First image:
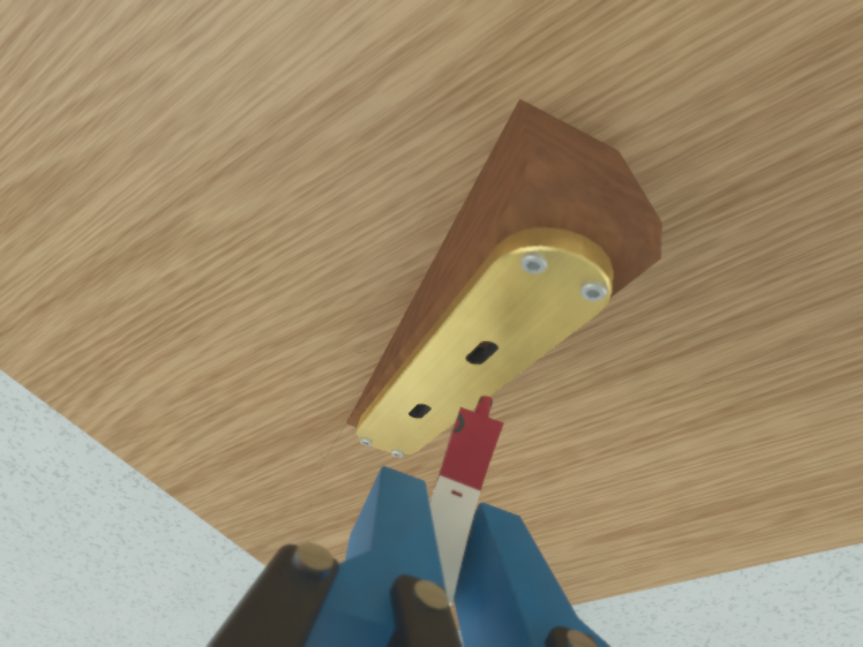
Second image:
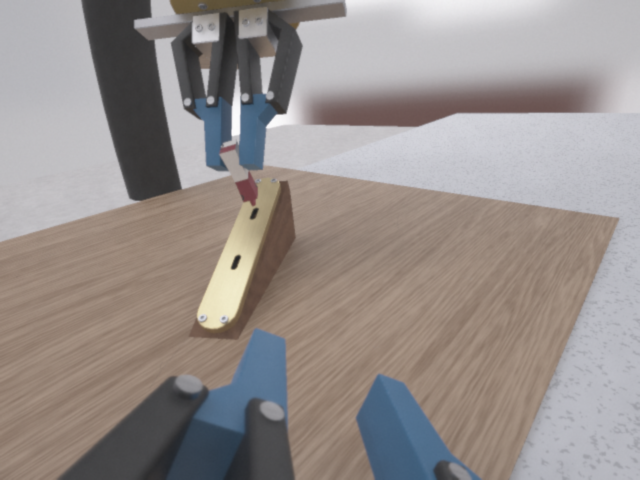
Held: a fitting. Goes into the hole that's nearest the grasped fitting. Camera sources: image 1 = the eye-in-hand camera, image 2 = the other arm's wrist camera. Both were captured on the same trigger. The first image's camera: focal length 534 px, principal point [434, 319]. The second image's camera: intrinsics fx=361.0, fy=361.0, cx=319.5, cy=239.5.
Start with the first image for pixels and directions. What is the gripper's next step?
Swing the fitting's rear end 5° right and 5° away from the camera, pivoting on its leading end. Turn it 15° clockwise, as seen from its rear end. Shift the fitting 3 mm left and 3 mm towards the camera. Then push it straight in.
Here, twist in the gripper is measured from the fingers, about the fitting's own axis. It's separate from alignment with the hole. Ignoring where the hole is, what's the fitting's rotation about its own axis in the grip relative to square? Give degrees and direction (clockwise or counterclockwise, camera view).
15° counterclockwise
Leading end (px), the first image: [483, 407]
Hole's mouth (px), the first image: [481, 353]
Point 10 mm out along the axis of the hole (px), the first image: [473, 390]
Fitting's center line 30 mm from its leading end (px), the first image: [441, 536]
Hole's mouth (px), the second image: [254, 213]
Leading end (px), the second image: [254, 201]
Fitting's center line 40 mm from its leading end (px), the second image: [229, 148]
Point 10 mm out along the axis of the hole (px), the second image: [250, 202]
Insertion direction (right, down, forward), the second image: [0.14, 0.68, 0.72]
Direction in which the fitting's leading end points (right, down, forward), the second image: [0.25, 0.71, 0.66]
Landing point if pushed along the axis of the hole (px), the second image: [258, 215]
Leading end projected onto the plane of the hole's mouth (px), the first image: [492, 361]
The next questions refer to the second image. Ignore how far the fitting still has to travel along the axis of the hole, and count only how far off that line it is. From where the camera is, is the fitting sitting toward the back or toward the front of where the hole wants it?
front
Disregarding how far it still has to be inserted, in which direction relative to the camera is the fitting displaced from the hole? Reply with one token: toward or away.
toward
